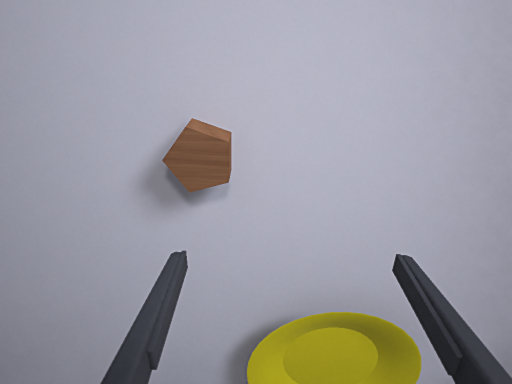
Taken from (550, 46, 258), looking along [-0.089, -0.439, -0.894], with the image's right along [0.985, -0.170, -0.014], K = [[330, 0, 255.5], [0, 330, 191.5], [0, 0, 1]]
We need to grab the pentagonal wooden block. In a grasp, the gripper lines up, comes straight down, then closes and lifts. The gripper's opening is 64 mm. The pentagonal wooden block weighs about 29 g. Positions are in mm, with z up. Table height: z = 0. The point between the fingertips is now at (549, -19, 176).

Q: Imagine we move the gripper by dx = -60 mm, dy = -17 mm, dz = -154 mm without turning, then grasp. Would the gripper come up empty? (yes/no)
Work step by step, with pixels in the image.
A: Open fingertips: (157, 159) and (240, 160)
Their height above the table: 22 mm
Way in: clear.
The fingers overlap it by 4 mm from their tips.
Width at the pads: 50 mm
Once gripped, the pads press on it head-on.
Weight: about 29 g
Center of mass: (201, 155), 2 mm horizontally from the middle of where it's gripped
The pads can hold that.
Answer: no
